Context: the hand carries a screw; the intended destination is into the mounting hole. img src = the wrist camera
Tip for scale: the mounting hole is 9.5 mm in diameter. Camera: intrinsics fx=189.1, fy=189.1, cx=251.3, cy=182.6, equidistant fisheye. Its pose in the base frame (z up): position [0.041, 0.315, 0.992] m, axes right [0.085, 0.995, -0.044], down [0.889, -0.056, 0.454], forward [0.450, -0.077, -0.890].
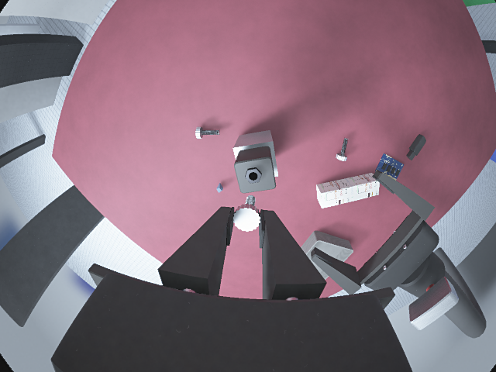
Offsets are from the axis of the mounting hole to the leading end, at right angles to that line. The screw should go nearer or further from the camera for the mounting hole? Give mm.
Nearer, 4.1 mm.
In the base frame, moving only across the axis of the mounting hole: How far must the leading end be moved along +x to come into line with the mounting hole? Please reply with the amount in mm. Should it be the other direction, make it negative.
-4.1
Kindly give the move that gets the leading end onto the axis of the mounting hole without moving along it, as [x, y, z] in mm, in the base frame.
[-4.1, 0.8, 0.0]
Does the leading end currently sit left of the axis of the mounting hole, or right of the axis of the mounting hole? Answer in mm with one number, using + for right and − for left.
-0.2
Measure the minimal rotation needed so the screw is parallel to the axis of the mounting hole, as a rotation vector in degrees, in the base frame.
[-2, 8, 0]
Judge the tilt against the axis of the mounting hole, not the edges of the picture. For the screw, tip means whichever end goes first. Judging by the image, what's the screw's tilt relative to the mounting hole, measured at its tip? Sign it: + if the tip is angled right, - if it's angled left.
3°
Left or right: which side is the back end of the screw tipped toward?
Left
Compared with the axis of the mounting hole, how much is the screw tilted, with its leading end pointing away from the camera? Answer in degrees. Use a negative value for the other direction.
+8
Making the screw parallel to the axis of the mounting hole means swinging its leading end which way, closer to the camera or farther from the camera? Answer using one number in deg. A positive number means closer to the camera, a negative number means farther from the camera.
+8
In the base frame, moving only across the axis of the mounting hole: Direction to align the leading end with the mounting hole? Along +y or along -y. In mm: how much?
0.8 mm +y
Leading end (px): (251, 199)
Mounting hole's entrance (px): (253, 176)
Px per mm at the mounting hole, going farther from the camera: 0.9
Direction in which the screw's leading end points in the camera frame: [0.09, -0.32, 0.94]
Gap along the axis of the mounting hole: 37.7 mm
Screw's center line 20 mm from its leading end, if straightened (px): (249, 212)
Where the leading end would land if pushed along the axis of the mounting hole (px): (252, 179)
